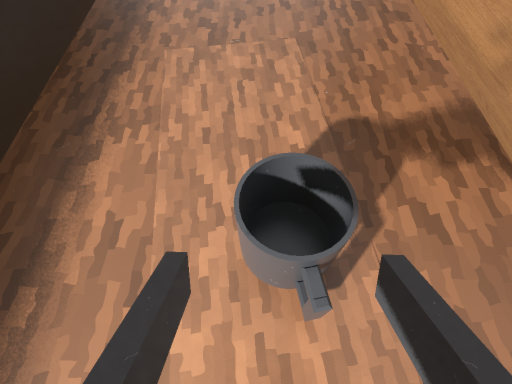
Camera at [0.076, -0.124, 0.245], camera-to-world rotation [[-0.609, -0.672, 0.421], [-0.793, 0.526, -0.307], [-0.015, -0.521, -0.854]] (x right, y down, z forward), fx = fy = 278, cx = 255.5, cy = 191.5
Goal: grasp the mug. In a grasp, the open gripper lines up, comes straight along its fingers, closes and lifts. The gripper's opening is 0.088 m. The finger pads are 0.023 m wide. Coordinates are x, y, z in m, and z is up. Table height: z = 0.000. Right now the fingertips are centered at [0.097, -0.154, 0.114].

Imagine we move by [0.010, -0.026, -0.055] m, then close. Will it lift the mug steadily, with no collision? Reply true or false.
true

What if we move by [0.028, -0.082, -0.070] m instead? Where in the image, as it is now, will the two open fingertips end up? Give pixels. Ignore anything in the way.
[277, 206] and [385, 208]

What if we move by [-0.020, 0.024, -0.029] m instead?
[181, 349] and [358, 353]
